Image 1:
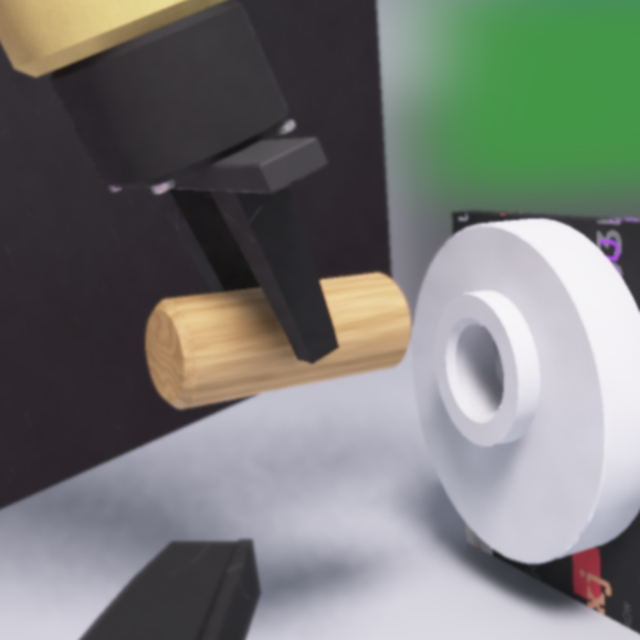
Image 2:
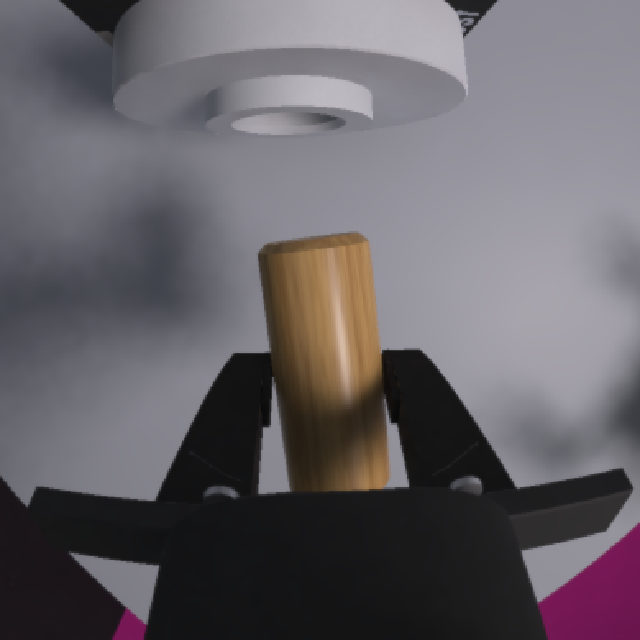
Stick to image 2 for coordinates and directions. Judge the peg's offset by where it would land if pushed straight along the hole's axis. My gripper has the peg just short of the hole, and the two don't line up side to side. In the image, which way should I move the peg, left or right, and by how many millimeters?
Left, 5 mm
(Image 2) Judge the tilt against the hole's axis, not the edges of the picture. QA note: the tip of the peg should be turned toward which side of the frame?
Right
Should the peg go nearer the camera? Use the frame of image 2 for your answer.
No
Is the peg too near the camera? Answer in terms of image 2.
Yes
